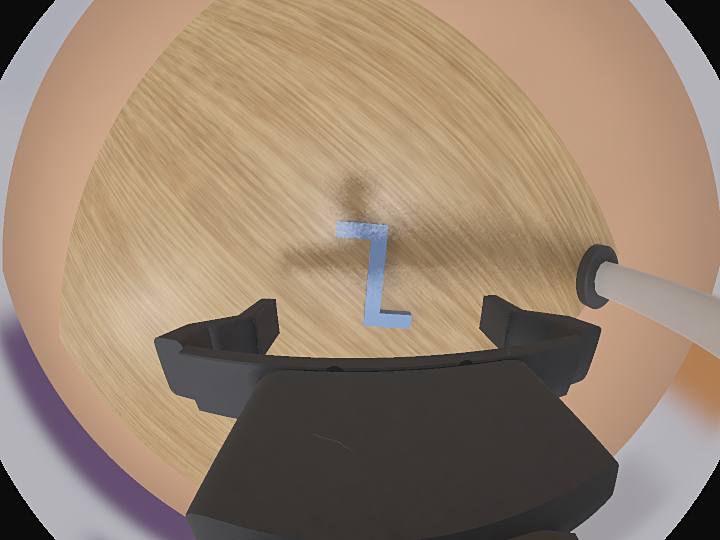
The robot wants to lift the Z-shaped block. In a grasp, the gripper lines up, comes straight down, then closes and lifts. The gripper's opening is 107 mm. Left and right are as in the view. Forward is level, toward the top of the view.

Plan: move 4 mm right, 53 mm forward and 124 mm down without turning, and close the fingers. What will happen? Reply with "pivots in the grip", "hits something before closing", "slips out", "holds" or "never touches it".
slips out

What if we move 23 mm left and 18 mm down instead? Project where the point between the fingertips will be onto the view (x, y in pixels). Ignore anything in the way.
(339, 304)

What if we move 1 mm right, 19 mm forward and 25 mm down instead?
(380, 269)

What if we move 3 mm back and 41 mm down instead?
(377, 297)

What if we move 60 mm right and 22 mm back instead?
(483, 348)

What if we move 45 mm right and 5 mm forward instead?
(467, 305)

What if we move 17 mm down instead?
(380, 305)

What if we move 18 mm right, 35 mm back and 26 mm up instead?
(422, 403)

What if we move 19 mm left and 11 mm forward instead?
(342, 296)
